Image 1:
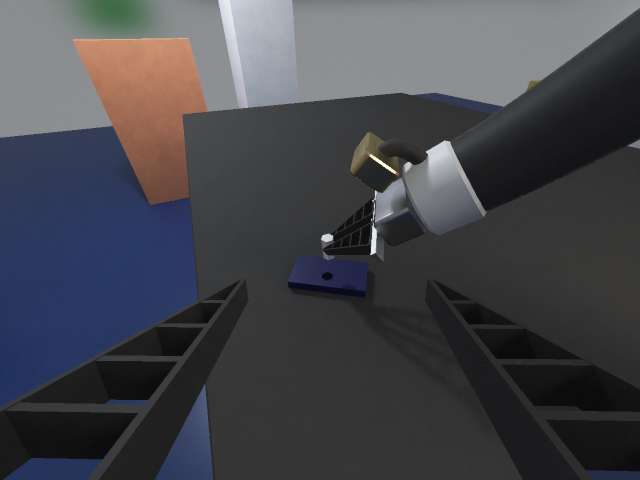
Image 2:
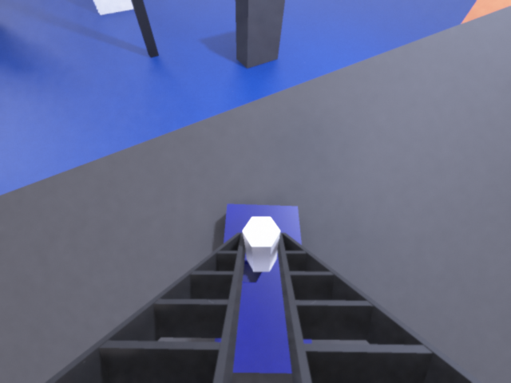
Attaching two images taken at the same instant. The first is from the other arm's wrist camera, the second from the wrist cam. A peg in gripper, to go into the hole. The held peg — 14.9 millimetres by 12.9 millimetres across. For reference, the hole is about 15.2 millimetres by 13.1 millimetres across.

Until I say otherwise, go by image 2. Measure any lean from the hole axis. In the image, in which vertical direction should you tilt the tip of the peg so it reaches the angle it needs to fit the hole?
Up
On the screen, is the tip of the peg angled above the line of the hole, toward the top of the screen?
No
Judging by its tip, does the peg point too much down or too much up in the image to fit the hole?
down
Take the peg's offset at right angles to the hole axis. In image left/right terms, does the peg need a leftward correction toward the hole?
Yes
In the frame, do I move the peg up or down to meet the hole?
up
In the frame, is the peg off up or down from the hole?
down
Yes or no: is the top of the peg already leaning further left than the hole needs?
yes
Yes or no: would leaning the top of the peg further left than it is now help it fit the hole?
no
